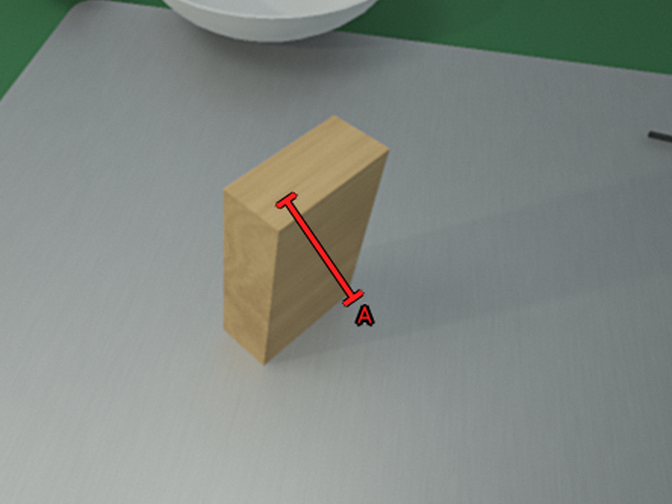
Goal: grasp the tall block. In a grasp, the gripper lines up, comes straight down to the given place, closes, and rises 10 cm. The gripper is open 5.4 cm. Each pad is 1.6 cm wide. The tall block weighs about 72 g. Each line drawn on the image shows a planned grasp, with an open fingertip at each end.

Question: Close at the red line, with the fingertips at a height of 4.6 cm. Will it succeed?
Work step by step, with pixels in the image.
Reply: Open fingertips: [286, 200] and [353, 298]
Way in: clear.
The fingers overlap it by 4.1 cm from their tips.
Width at the pads: 2.9 cm
Once gripped, the pads press on it head-on.
Weight: about 72 g
Center of mass: [296, 250], 0.8 cm horizontally from the middle of where it's gripped
The pads can hold that.
Answer: Yes
